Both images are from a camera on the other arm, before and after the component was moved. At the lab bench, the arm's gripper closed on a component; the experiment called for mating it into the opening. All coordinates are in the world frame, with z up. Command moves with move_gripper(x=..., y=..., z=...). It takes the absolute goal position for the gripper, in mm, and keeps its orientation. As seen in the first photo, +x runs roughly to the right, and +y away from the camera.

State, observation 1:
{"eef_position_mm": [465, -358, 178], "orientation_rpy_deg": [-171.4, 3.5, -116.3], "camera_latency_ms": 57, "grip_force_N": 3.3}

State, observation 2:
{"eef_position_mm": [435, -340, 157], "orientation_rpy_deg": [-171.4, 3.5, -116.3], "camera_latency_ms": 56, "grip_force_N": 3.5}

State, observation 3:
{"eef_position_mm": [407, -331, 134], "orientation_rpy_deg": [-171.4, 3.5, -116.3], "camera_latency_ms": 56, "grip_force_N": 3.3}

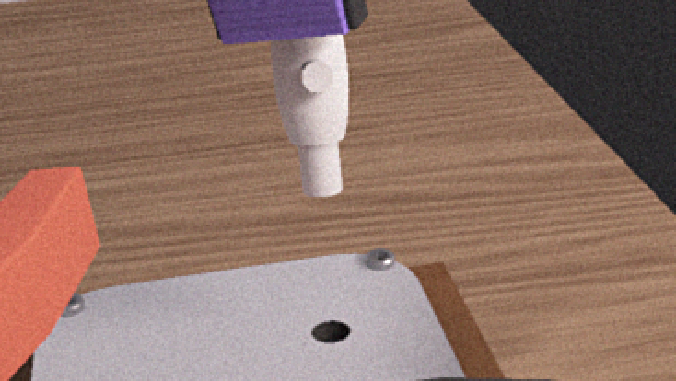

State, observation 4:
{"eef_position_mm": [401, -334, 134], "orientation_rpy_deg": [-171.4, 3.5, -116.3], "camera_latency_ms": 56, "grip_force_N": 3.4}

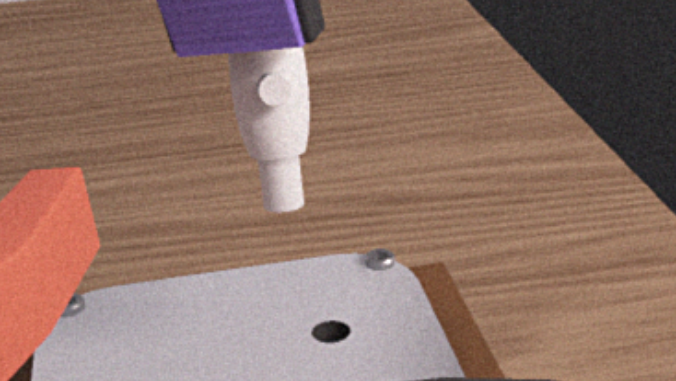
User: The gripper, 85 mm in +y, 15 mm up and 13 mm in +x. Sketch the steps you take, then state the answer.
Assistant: Now at [401, -334, 134]
Move by [13, 85, 15]
x: 401 + 13 = 414
y: -334 + 85 = -249
z: 134 + 15 = 149
Answer: move_gripper(x=414, y=-249, z=149)
